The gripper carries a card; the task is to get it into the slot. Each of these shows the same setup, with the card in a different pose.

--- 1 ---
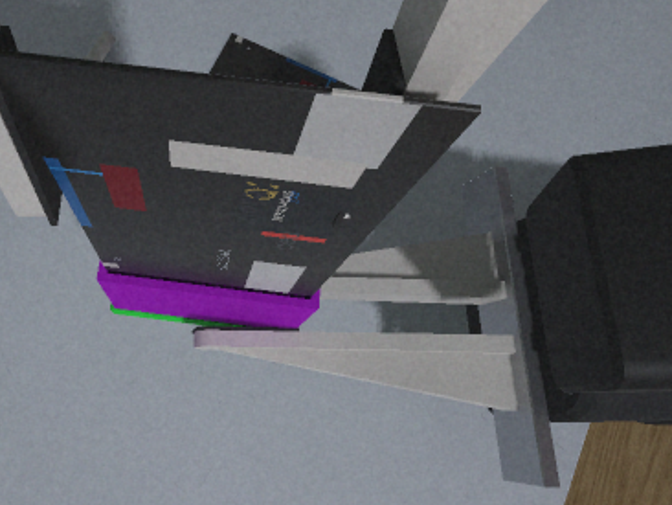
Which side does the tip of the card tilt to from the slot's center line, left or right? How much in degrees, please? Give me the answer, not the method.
0 degrees

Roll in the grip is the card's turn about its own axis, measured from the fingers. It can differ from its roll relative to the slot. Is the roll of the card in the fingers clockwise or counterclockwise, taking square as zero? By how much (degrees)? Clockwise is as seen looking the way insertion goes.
clockwise, 7 degrees

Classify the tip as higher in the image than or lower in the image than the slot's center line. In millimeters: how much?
higher, 0.1 mm
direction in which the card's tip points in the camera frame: [0.00, 0.28, 0.96]

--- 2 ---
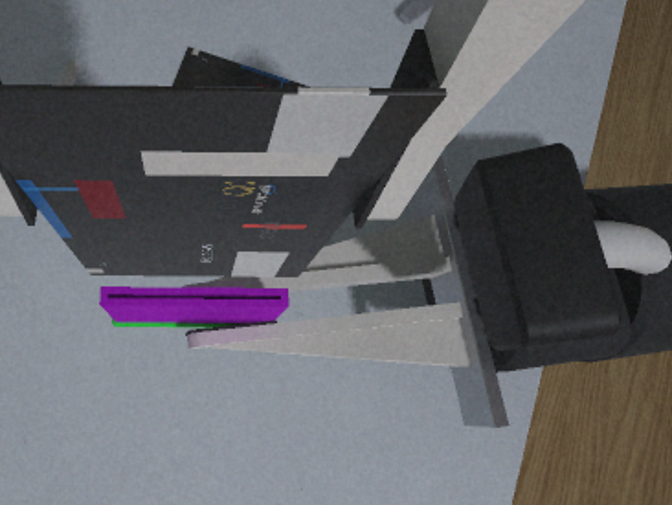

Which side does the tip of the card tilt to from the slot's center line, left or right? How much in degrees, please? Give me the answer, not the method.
0 degrees

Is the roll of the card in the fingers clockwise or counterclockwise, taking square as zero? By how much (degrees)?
0 degrees

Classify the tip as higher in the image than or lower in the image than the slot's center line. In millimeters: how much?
higher, 0.1 mm
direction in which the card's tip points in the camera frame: [0.00, 0.24, 0.97]

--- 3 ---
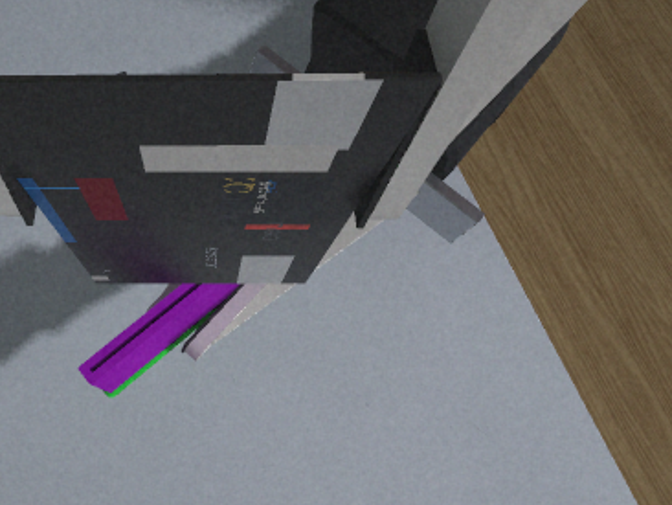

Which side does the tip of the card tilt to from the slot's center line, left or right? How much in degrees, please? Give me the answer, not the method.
right, 1 degree

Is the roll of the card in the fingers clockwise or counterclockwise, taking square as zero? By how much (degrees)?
0 degrees

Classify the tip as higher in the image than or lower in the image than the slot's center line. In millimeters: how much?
higher, 4.3 mm
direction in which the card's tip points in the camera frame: [0.02, 0.28, 0.96]

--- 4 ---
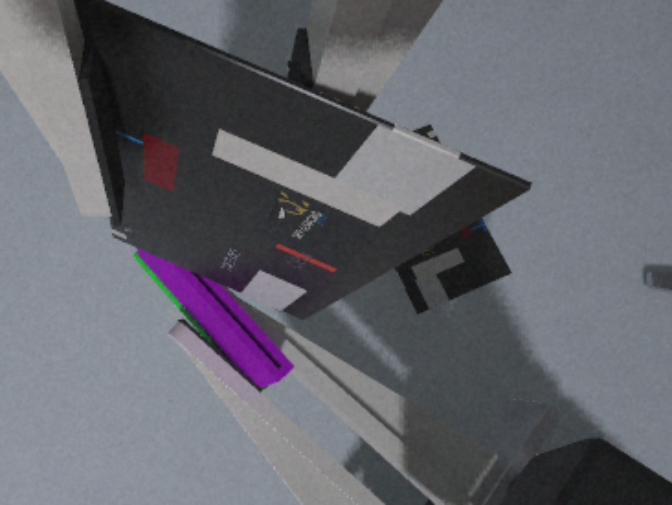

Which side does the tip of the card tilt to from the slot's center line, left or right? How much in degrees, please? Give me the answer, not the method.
left, 3 degrees

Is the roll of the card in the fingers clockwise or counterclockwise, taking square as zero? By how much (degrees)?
clockwise, 23 degrees

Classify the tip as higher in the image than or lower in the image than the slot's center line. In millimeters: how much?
higher, 2.4 mm
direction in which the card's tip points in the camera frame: [-0.09, 0.26, 0.96]

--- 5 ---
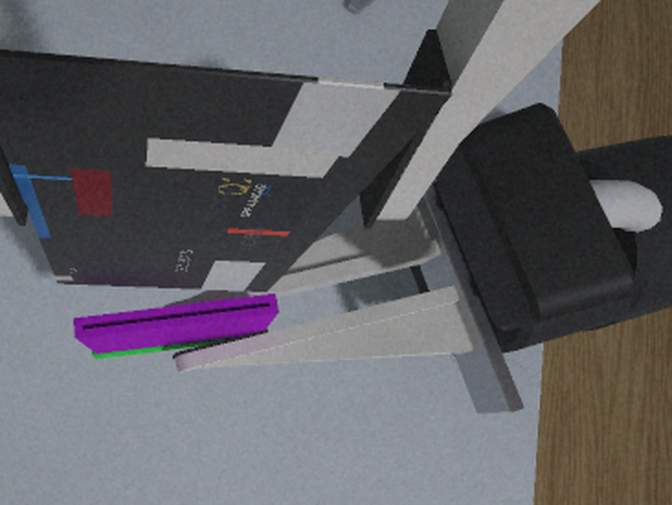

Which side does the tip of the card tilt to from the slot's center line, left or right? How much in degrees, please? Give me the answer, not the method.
left, 7 degrees

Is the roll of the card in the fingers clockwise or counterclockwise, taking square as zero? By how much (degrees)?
0 degrees

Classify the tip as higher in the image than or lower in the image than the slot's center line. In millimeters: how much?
higher, 4.1 mm
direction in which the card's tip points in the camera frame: [-0.13, 0.31, 0.94]

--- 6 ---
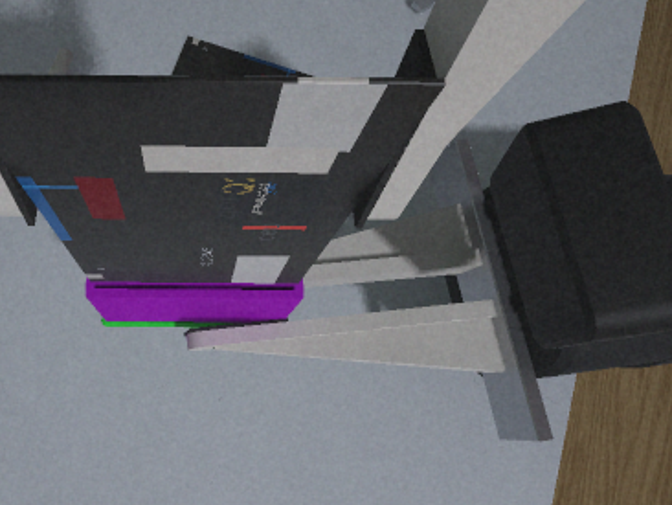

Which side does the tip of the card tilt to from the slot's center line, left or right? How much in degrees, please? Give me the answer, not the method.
0 degrees

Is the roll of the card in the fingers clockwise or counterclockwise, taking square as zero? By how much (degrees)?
0 degrees

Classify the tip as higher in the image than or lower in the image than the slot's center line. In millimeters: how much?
0.0 mm
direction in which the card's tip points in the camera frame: [0.00, 0.28, 0.96]

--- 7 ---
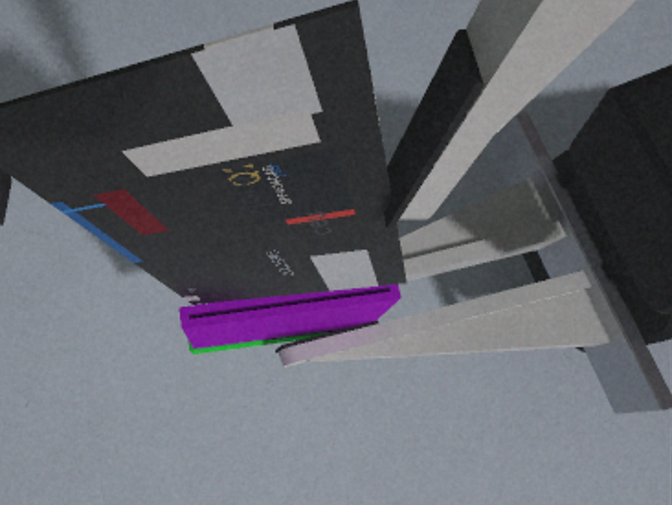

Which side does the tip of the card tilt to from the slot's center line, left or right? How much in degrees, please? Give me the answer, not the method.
right, 18 degrees

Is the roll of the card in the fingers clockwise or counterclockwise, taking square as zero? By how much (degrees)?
clockwise, 1 degree

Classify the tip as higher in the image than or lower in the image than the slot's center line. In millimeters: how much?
0.0 mm
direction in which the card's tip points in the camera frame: [0.39, 0.34, 0.86]
